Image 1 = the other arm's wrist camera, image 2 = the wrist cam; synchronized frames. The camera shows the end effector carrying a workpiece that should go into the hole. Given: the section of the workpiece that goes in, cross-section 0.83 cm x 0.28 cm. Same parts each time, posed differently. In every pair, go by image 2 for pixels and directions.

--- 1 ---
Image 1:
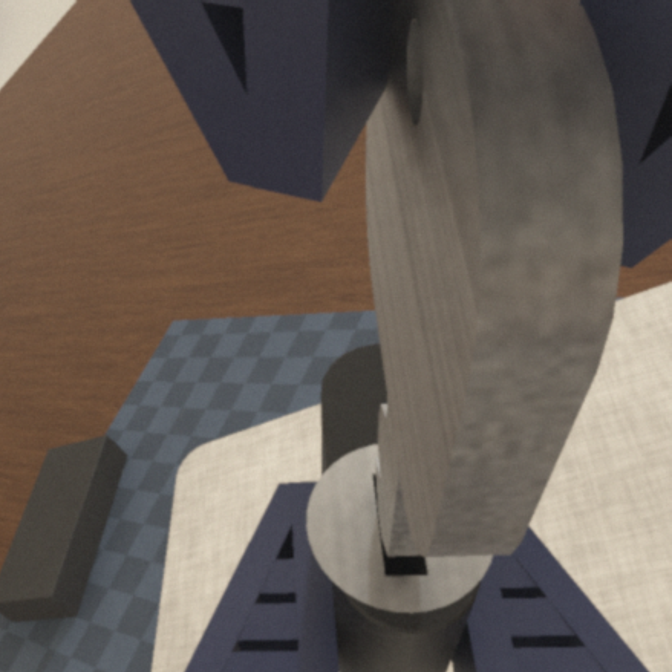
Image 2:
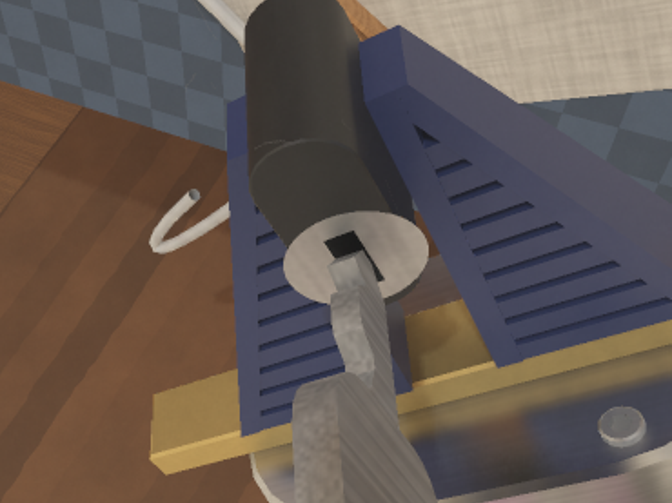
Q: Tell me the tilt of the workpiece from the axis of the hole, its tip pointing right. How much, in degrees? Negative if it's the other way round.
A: 0.2

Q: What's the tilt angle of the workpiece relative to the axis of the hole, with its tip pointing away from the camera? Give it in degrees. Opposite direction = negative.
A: -0.1

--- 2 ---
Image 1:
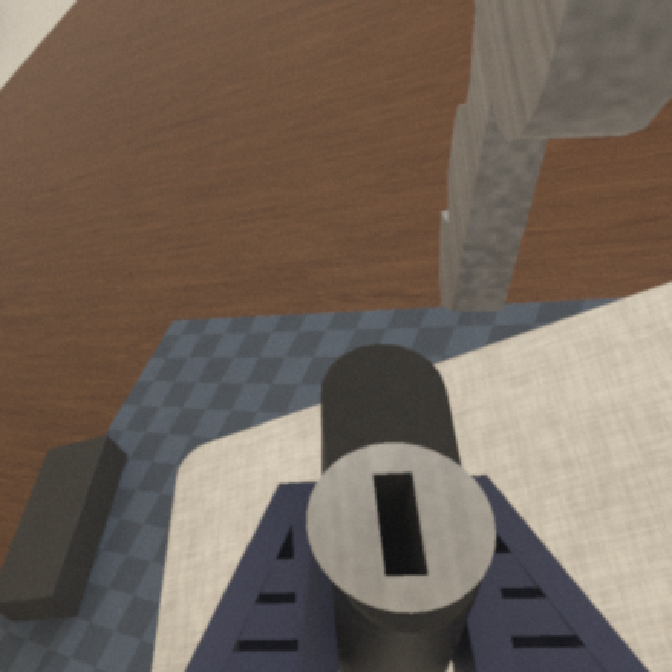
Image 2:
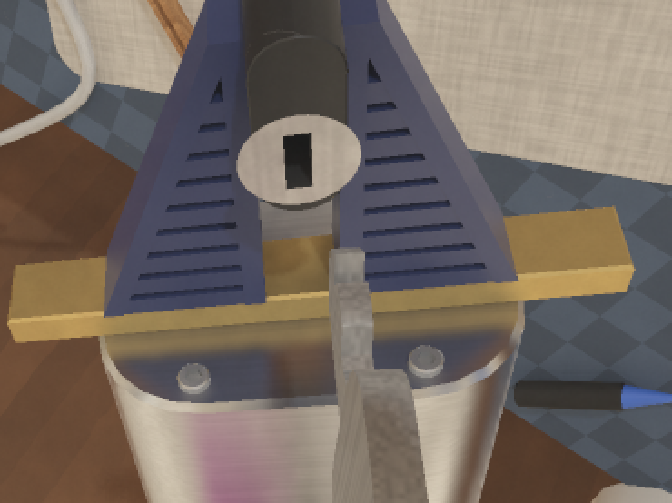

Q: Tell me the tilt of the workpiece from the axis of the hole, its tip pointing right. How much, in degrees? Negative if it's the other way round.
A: 0.0

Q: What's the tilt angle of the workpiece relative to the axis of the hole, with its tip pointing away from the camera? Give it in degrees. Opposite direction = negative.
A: 0.0

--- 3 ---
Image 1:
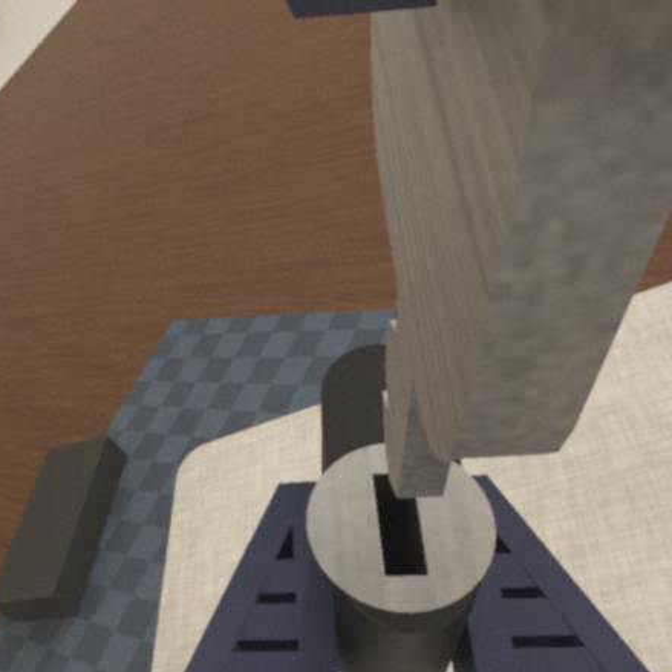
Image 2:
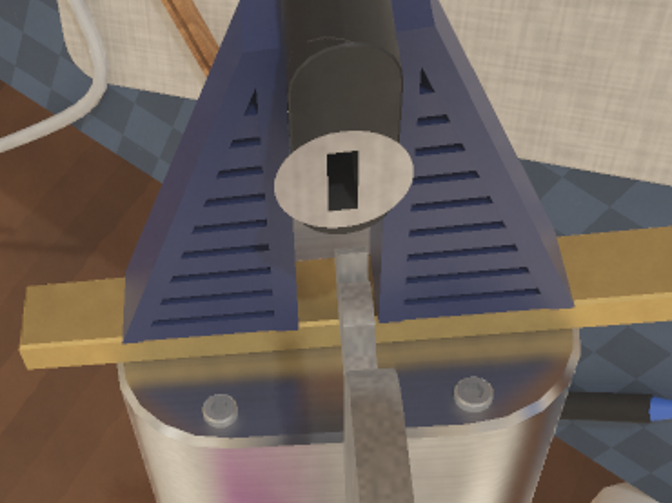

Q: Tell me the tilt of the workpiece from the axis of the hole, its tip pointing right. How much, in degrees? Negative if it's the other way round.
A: 0.4

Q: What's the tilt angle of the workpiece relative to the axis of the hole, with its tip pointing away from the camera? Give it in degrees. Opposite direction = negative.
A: 0.1
